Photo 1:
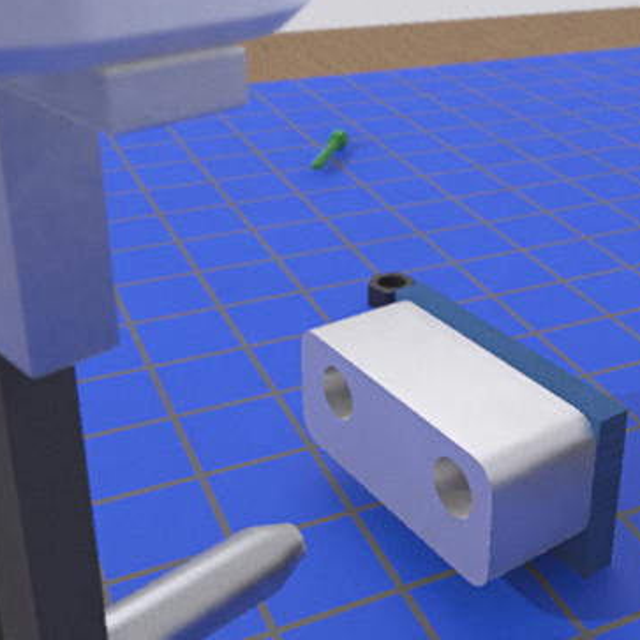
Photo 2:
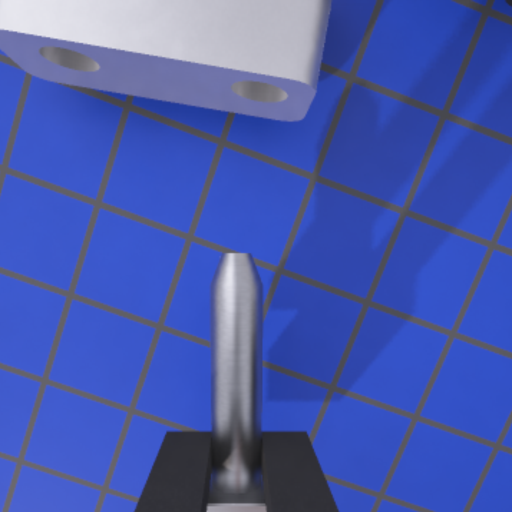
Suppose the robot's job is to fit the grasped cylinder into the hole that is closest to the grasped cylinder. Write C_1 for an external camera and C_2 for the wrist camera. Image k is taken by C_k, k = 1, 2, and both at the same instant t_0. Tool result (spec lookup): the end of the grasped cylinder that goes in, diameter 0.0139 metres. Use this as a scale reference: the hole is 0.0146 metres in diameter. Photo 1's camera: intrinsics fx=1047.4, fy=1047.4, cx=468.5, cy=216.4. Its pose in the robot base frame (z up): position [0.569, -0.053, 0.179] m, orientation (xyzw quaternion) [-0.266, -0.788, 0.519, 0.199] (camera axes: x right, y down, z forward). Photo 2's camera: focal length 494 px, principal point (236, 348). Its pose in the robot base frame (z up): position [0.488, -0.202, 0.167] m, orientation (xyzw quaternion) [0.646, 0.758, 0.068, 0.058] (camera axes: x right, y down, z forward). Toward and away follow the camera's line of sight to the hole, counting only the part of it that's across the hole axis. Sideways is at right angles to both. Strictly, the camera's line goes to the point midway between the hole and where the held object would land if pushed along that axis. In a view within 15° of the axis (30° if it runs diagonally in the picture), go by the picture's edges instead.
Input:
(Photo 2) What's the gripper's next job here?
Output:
Tilt the grasped cylinder's rear end 9° left, pivoting on its tip. Shift the grasped cylinder 0.7 mm left and 5.7 mm farther from the camera. Then guide it straight in.
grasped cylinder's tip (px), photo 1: (293, 540)
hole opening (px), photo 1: (452, 487)
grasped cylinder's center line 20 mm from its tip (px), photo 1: (209, 591)
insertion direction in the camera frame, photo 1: [0.78, -0.21, 0.59]
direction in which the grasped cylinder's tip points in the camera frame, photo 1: [0.67, -0.26, 0.69]
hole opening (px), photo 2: (259, 92)
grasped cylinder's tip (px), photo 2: (236, 253)
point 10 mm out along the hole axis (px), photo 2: (252, 133)
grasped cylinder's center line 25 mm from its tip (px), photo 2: (236, 348)
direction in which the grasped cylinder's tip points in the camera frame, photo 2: [0.00, -0.98, -0.18]
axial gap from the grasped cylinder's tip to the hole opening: 40.7 mm
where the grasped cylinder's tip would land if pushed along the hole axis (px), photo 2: (263, 84)
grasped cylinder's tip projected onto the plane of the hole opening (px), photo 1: (454, 468)
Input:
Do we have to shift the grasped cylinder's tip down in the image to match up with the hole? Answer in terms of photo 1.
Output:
yes
